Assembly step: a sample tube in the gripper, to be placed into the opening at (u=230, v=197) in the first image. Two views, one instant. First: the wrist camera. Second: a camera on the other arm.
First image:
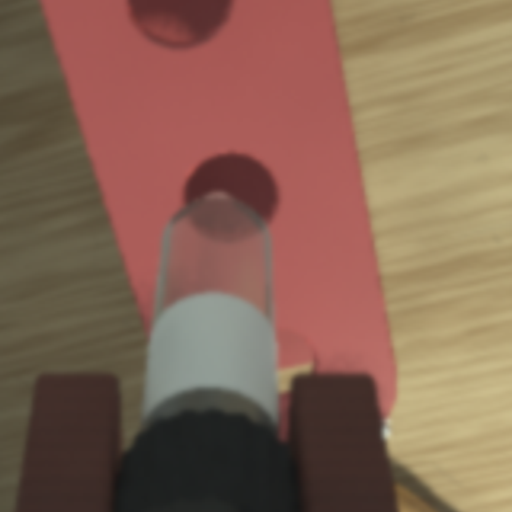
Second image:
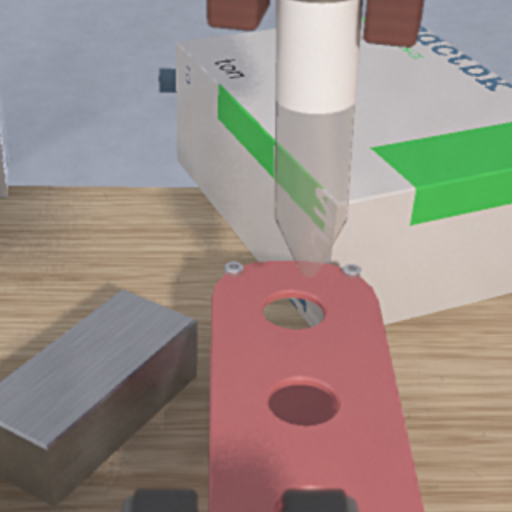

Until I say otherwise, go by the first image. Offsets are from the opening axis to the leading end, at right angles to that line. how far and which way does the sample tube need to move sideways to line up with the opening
1.8 mm right
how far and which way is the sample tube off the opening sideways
1.8 mm left
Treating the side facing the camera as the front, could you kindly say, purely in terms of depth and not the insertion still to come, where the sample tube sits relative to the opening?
In front of it
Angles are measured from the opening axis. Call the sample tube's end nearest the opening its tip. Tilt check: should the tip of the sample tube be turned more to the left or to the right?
left
